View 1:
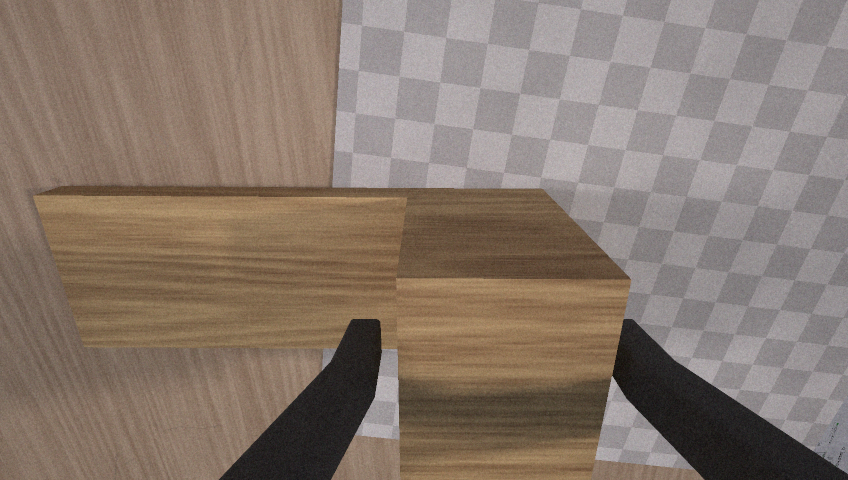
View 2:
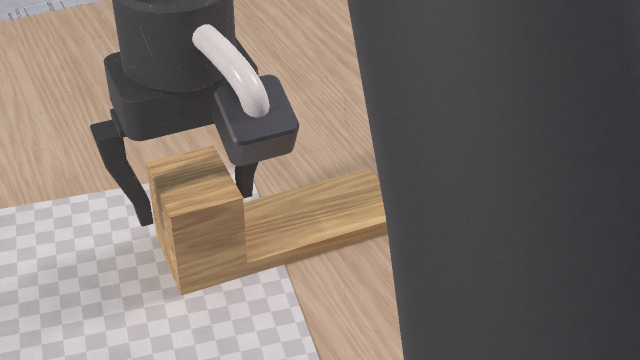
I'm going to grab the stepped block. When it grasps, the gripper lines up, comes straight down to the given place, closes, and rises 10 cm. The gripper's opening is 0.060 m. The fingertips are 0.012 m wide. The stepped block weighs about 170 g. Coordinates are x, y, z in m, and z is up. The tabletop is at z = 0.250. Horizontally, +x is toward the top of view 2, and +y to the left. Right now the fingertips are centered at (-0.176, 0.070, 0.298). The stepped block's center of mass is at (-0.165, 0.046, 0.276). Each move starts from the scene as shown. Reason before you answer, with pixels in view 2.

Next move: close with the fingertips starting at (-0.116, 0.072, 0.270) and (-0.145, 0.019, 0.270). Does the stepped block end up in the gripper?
Open fingertips: (205, 180) and (275, 207)
Their height above the table: 0.020 m
Way in: clear.
Between the pads: nothing. They close 0.007 m short of it.
Answer: No

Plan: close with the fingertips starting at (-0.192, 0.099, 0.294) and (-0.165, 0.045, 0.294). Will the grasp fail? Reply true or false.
Open fingertips: (149, 225) and (235, 199)
Their height above the table: 0.044 m
Way in: clear.
The fingers overlap it by 0.026 m from their tips.
Width at the pads: 0.047 m
Once gripped, the pads press on it head-on.
Weight: about 170 g
Center of mass: (235, 219), 0.024 m horizontally from the middle of where it's gripped
The pads can hold that.
Answer: false
